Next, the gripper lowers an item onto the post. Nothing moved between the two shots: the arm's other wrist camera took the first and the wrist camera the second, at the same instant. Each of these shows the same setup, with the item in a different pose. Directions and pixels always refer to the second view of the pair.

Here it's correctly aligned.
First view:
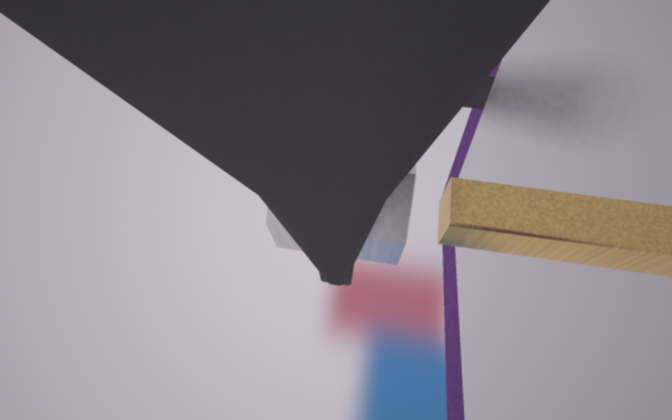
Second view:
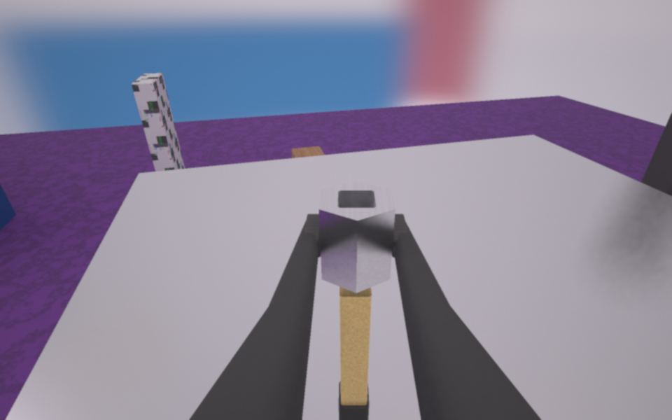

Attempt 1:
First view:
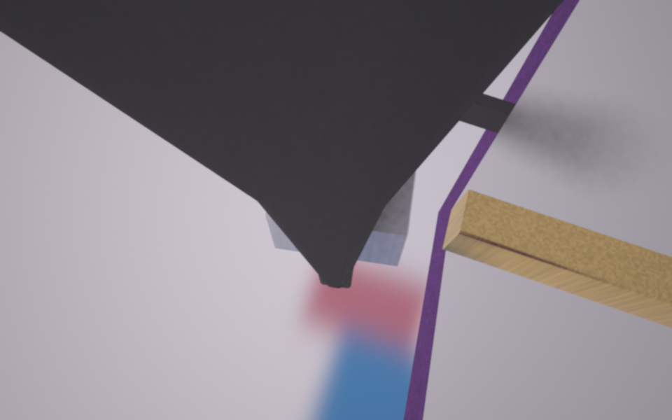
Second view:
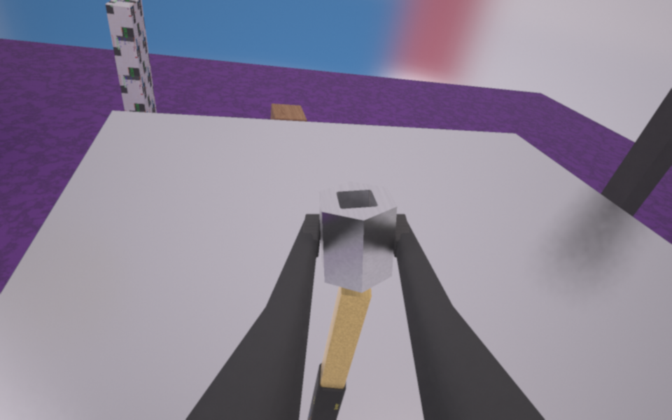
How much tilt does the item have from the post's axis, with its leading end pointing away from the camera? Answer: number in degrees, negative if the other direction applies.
-3.5

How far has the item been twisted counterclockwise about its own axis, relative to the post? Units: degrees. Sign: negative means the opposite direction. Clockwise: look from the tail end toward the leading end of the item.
7.7

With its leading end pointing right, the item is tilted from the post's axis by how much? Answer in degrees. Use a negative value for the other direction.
10.4

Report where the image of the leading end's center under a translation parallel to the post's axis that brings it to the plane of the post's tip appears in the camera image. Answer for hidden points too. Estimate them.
(349, 290)

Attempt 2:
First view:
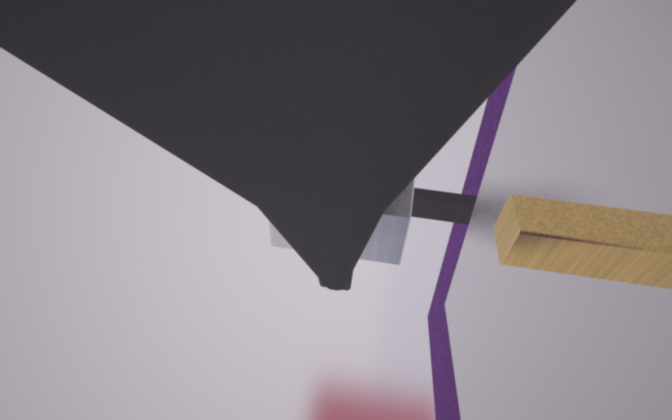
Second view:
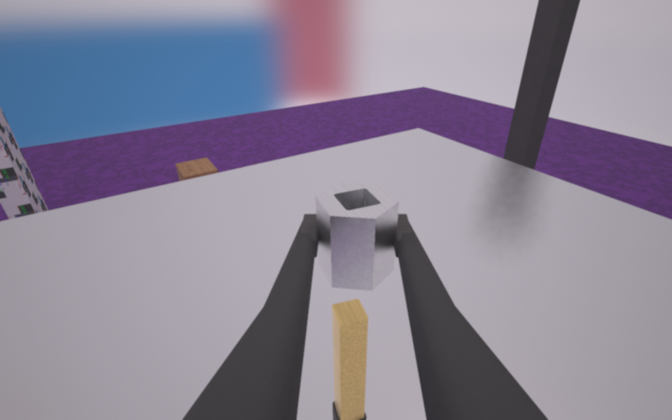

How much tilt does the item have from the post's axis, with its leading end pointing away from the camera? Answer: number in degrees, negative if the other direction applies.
0.0

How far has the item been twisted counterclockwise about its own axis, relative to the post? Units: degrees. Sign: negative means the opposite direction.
4.7

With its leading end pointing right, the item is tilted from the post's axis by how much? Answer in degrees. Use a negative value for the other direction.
0.0

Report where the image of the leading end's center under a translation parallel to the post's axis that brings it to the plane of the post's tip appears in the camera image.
(355, 312)

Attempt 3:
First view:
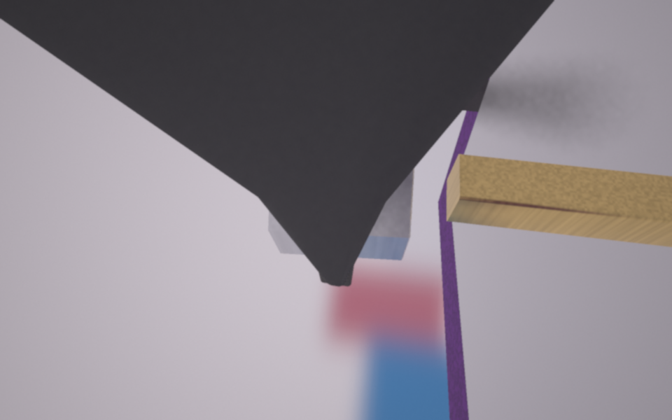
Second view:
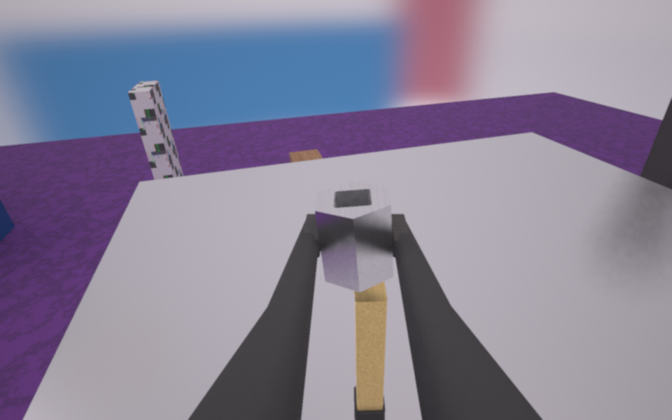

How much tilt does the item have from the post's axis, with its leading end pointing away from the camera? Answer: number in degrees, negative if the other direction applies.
-0.7

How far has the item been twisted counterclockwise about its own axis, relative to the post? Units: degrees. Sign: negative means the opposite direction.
-1.0

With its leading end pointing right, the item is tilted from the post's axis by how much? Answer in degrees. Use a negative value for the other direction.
3.7

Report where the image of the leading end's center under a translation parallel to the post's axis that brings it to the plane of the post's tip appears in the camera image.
(358, 289)
